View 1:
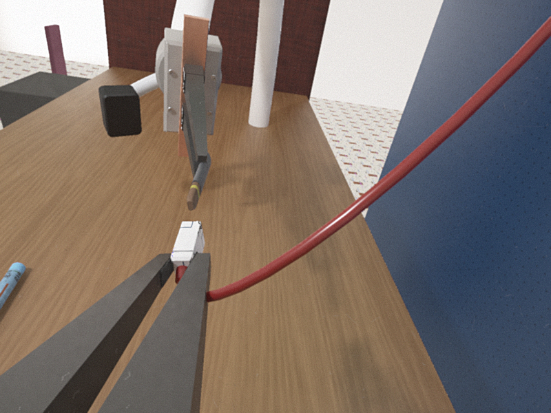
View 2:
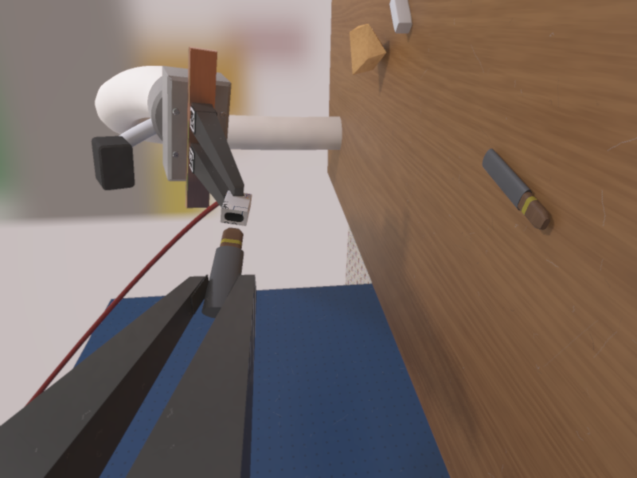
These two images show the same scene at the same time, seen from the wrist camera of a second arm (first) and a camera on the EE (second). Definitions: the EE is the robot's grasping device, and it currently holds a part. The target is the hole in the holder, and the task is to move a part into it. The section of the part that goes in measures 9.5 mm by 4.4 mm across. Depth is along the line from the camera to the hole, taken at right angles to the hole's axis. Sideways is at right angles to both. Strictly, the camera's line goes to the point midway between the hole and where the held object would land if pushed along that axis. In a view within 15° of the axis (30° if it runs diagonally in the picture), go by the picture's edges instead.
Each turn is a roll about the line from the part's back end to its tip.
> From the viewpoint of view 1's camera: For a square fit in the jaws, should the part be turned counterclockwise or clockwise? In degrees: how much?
14° clockwise
